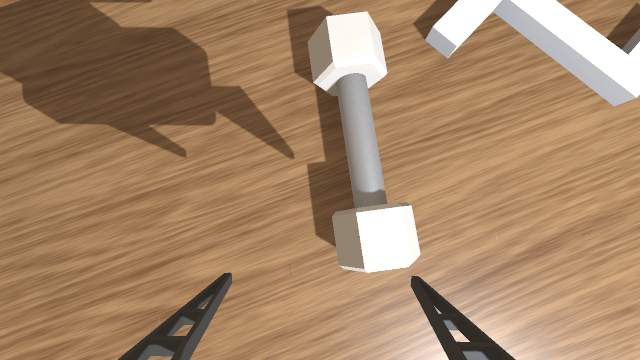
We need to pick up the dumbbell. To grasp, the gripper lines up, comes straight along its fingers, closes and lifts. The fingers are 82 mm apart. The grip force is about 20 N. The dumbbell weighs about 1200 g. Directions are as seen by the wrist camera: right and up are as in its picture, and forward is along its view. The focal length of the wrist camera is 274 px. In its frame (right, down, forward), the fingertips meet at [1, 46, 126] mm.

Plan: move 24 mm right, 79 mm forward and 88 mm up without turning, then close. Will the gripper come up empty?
Yes

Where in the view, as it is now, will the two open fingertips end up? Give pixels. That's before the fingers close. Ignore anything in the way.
[297, 122] and [408, 123]
